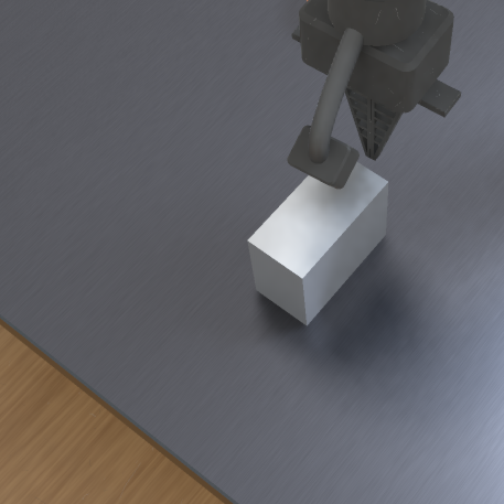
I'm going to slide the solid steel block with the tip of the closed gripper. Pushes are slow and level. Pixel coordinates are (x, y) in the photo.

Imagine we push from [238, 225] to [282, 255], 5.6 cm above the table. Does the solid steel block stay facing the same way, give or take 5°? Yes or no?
No
